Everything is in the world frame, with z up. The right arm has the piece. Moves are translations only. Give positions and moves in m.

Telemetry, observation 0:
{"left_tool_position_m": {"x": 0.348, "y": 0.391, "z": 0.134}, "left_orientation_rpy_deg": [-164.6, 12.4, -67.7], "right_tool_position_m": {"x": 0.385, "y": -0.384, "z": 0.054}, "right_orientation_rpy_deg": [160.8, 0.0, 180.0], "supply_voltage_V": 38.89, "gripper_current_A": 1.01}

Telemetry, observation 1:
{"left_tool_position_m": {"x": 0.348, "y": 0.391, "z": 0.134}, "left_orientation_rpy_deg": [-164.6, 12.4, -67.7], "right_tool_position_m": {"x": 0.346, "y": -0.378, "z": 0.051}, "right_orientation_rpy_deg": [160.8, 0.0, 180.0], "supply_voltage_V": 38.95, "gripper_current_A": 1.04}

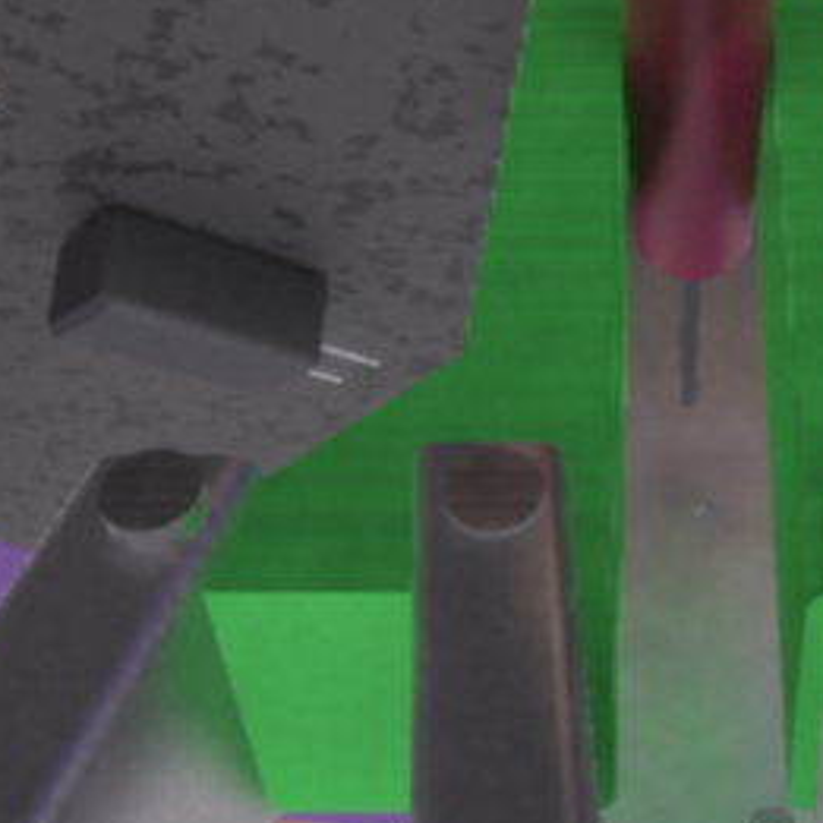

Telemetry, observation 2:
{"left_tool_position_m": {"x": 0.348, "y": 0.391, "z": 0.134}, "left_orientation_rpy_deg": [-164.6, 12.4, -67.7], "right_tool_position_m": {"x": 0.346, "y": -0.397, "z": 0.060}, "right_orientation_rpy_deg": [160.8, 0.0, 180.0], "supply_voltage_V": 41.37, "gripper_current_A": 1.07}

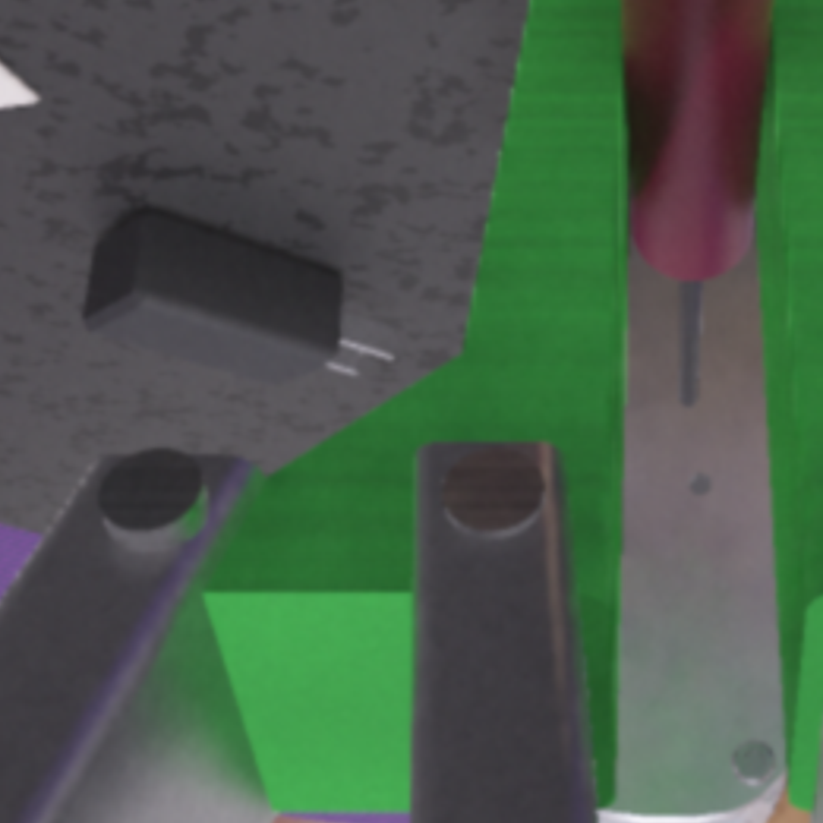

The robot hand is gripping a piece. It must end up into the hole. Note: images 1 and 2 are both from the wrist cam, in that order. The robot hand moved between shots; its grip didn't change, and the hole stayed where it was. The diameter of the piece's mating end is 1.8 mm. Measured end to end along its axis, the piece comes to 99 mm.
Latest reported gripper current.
1.07 A
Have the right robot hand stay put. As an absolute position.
{"x": 0.346, "y": -0.397, "z": 0.060}
